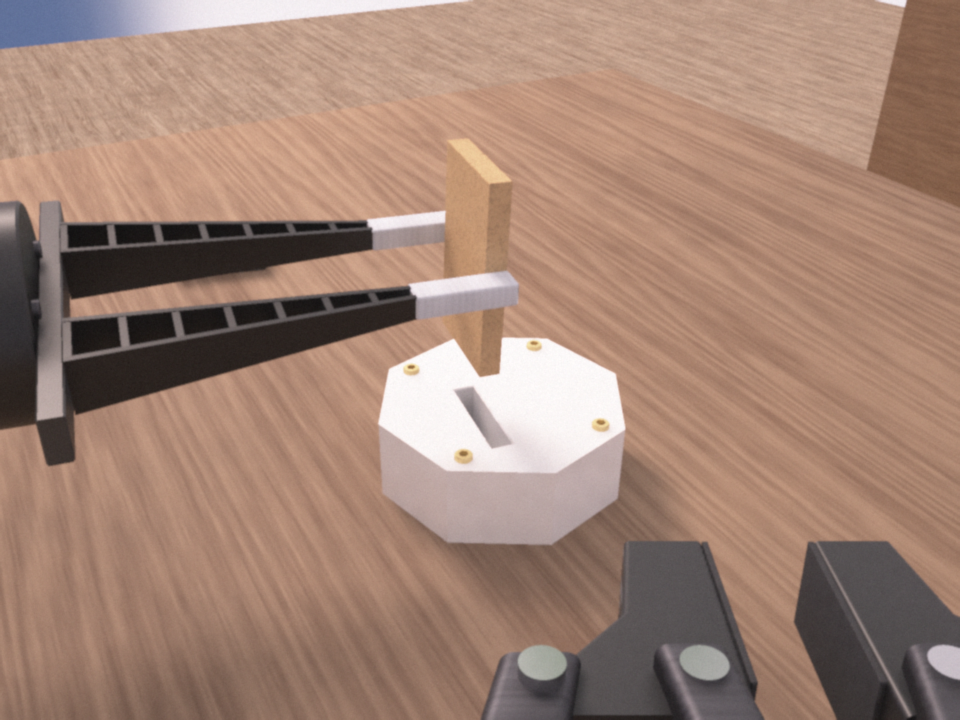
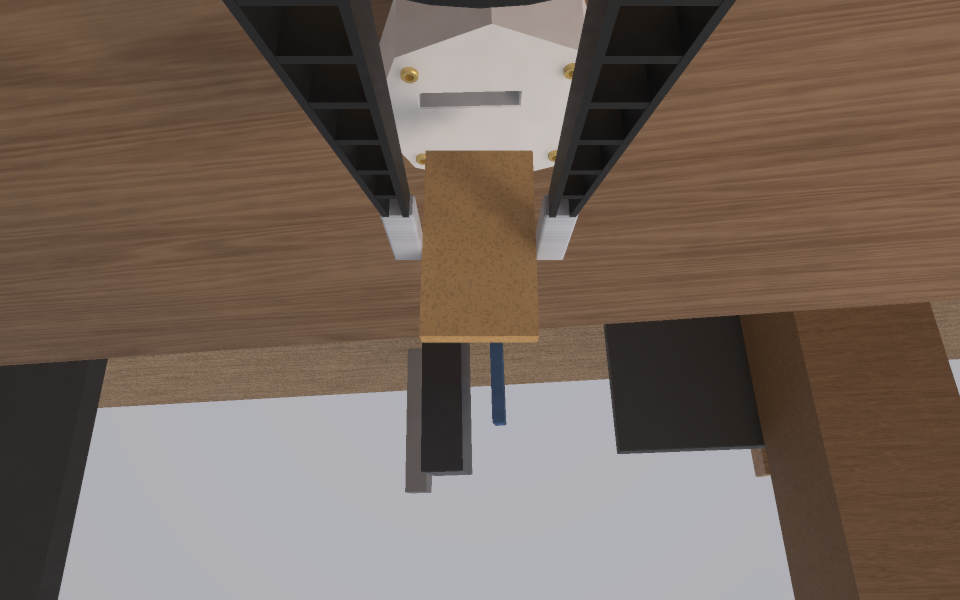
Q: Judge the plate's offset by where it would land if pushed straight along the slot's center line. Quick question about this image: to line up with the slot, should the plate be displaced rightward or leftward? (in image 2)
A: It should be displaced leftward.
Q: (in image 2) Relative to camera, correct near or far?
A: Far
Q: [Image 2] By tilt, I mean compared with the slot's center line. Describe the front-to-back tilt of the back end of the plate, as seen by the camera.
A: Leaning away from the camera
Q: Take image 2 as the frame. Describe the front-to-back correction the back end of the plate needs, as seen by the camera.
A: Leaning toward the camera
